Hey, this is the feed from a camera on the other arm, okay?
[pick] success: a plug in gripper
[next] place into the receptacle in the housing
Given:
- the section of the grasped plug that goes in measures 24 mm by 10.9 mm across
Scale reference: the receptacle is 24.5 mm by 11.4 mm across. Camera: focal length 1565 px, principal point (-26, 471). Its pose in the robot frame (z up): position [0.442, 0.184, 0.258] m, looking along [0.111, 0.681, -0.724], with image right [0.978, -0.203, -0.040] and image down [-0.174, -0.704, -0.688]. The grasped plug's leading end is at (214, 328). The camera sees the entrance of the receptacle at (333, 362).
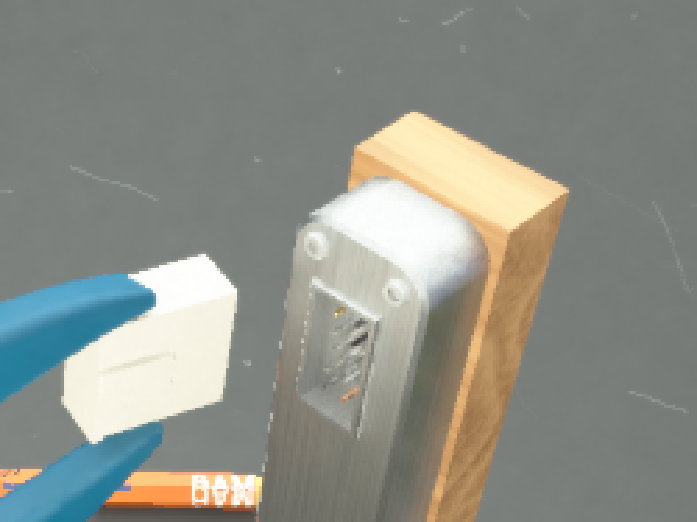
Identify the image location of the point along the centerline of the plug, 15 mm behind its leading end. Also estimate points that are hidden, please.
(137, 351)
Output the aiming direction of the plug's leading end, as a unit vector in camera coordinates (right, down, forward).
[0.92, -0.28, 0.28]
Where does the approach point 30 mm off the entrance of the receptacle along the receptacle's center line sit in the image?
(208, 449)
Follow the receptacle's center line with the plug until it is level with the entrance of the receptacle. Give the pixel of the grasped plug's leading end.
(250, 304)
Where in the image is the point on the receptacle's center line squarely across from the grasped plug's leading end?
(297, 387)
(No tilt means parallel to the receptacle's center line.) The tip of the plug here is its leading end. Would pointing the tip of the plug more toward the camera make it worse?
Yes
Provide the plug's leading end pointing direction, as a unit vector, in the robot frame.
[0.98, 0.20, -0.05]
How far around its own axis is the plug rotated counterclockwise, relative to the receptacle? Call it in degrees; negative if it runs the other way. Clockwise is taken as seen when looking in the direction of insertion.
0
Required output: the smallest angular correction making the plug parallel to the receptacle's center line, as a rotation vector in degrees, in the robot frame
[1, -2, 17]
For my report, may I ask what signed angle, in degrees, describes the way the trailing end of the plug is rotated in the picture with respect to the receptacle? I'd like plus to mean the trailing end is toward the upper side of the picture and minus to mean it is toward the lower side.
+15°
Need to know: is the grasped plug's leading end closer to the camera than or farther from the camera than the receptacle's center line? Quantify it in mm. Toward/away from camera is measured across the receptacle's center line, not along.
9.9 mm farther
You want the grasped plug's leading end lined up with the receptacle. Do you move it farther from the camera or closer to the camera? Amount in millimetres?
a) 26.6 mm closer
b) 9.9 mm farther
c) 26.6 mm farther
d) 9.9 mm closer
d
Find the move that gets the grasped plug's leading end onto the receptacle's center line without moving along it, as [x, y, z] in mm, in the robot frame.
[9.1, -16.5, -0.9]
